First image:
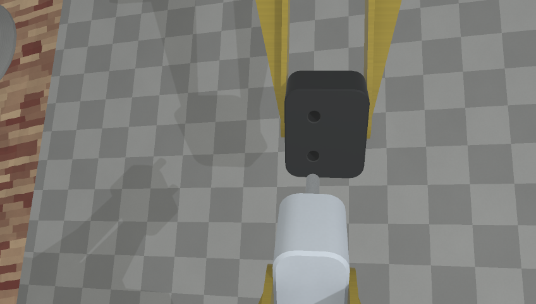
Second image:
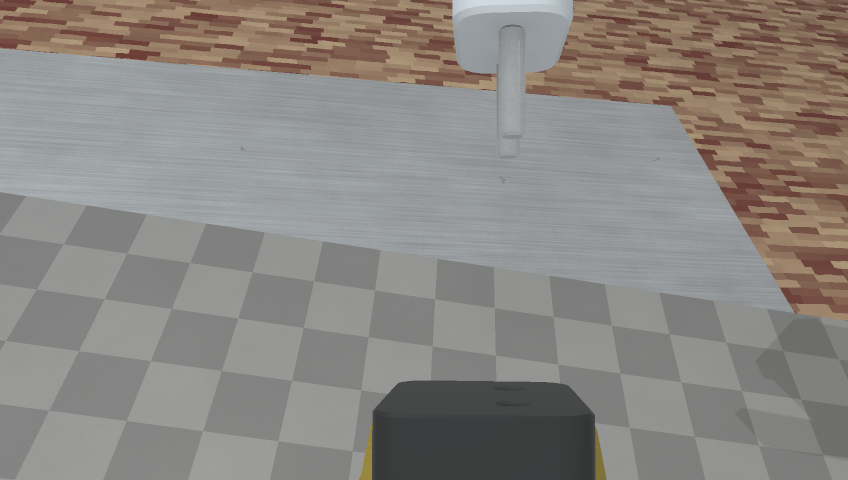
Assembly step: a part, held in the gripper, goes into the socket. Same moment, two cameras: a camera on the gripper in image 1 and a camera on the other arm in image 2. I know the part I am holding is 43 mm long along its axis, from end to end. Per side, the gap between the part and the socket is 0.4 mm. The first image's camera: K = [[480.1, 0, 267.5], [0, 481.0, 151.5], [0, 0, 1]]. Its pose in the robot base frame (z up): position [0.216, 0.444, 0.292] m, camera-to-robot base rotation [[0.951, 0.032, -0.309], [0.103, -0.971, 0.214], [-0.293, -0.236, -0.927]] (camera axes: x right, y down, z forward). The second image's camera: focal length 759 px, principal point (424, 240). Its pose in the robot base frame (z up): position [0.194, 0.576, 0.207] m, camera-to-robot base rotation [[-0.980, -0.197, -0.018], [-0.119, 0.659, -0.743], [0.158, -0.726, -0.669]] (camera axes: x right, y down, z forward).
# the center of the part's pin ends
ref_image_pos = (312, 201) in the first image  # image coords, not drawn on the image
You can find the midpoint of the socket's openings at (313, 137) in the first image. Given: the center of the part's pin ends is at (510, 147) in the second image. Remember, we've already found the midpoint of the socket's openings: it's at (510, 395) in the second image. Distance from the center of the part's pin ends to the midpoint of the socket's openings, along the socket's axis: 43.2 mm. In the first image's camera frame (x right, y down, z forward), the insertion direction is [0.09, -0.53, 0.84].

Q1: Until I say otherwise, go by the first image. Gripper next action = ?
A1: It's lined up and straight, so push it straight in.

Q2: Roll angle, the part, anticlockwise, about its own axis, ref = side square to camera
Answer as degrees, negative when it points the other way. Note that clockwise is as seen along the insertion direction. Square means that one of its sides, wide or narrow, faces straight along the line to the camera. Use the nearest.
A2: 0
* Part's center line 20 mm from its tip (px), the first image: (311, 241)
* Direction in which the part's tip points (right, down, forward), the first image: [0.09, -0.53, 0.84]
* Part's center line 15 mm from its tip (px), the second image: (509, 64)
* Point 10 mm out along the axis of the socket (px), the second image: (510, 337)
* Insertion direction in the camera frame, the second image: [0.00, 1.00, -0.07]
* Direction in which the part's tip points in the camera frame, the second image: [0.00, 1.00, -0.07]
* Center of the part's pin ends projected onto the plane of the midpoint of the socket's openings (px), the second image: (510, 395)
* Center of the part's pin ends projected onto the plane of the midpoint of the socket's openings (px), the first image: (313, 137)
